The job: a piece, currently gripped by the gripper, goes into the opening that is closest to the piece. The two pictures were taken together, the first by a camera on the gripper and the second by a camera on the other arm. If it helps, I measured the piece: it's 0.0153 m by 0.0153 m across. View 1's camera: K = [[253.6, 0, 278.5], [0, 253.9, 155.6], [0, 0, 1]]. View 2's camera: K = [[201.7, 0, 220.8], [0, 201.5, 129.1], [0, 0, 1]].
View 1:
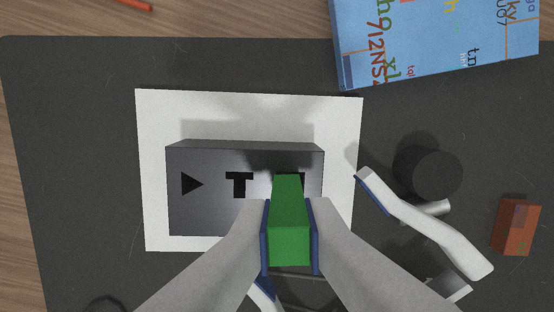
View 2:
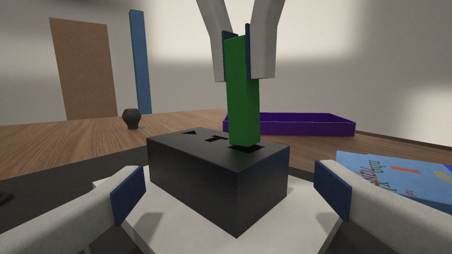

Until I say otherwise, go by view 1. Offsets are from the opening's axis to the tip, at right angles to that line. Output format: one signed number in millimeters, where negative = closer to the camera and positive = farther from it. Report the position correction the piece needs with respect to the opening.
1
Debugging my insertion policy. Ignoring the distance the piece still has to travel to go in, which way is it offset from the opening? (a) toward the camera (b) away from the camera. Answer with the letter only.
a
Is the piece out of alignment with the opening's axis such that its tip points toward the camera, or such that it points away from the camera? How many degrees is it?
0 degrees
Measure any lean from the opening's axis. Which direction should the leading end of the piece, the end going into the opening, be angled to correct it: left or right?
left
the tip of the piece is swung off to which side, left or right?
right
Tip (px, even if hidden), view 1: [286, 186]
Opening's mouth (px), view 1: [289, 186]
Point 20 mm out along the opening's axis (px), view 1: [292, 197]
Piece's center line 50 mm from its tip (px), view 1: [288, 224]
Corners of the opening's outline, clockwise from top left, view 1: [275, 172], [303, 173], [302, 199], [274, 199]
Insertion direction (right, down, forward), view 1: [-0.04, -0.19, 0.98]
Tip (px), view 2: [245, 143]
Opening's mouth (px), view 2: [246, 147]
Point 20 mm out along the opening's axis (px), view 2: [246, 118]
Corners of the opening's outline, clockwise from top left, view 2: [228, 147], [243, 142], [263, 146], [248, 153]
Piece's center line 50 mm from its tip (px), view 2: [242, 67]
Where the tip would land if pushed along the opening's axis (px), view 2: [245, 146]
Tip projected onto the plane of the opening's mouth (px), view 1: [286, 185]
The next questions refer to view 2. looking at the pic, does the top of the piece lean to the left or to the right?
left
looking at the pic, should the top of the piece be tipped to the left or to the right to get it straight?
right
